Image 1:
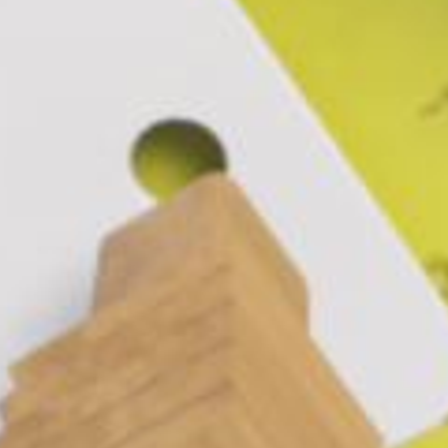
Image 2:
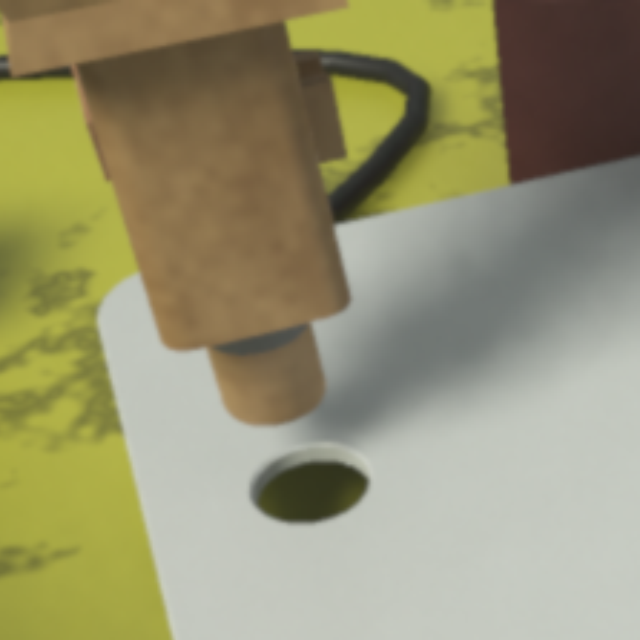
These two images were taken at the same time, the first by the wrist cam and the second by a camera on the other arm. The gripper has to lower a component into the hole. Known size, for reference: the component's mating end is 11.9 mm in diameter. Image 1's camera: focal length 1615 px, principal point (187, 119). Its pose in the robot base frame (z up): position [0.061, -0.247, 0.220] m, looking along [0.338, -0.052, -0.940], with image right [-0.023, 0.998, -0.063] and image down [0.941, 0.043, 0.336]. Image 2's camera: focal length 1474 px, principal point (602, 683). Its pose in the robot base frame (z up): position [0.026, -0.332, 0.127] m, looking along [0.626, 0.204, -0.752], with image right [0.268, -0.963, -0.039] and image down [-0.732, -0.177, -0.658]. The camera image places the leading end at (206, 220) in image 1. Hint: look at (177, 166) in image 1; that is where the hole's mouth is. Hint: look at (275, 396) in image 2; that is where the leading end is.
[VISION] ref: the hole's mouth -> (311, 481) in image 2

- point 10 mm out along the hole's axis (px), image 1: (172, 194)
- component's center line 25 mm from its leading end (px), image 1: (202, 309)
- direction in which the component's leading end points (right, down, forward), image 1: [0.03, -0.36, 0.93]
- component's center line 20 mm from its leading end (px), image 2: (232, 239)
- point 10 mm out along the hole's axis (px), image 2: (294, 413)
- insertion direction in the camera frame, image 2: [0.04, 0.66, 0.75]
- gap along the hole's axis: 8.4 mm
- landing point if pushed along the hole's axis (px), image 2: (290, 452)
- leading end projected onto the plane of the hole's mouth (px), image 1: (209, 196)
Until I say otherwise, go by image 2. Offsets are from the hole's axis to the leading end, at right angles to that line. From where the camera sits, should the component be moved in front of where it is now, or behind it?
in front
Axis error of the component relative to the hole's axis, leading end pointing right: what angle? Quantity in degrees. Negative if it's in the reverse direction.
1
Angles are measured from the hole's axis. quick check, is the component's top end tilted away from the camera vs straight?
yes
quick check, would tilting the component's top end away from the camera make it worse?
yes
